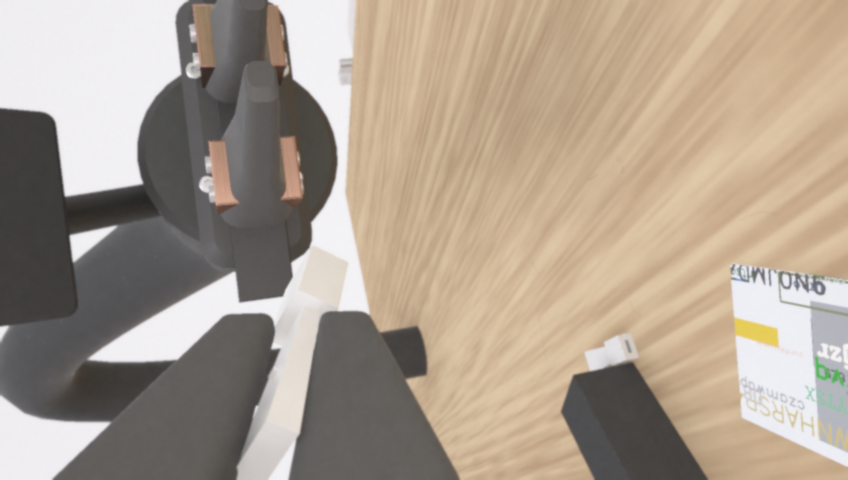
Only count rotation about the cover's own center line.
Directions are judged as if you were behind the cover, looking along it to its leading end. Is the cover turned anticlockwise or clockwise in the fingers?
clockwise
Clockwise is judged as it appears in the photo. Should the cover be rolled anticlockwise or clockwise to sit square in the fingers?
anticlockwise
